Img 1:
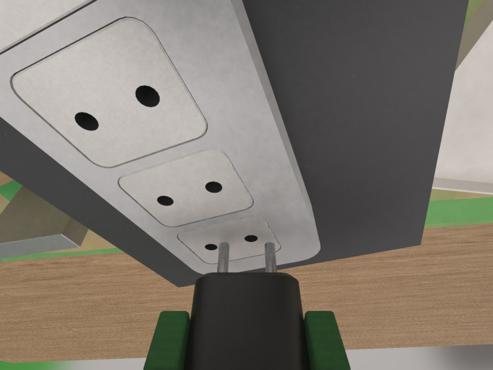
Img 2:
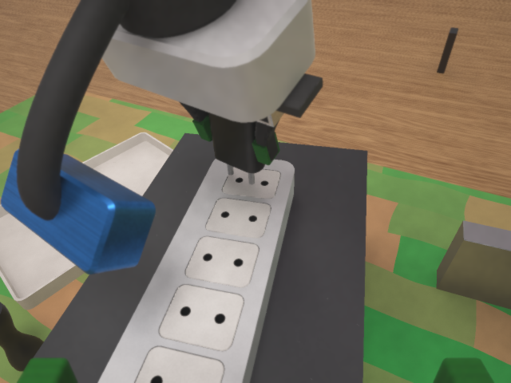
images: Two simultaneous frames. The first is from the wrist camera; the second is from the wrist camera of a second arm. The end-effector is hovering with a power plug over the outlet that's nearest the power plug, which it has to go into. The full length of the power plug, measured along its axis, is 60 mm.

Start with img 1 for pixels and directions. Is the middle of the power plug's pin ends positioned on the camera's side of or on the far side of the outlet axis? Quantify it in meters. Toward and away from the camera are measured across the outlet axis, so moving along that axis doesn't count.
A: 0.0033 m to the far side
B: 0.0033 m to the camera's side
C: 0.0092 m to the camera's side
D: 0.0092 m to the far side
B
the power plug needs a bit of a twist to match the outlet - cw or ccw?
ccw
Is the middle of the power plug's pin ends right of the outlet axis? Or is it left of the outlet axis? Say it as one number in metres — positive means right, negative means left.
0.0070
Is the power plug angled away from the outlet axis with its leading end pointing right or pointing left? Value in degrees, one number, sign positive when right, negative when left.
1
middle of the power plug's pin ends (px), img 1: (247, 243)
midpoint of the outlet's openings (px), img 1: (230, 242)
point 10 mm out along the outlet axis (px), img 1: (229, 264)
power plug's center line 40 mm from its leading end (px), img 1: (247, 355)
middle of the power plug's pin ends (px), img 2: (241, 178)
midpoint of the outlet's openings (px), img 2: (251, 181)
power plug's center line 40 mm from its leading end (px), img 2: (236, 132)
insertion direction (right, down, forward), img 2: [0.05, 0.73, 0.68]
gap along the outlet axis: 0.0024 m
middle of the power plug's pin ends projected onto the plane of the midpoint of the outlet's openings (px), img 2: (241, 180)
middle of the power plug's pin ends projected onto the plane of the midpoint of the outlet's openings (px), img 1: (246, 239)
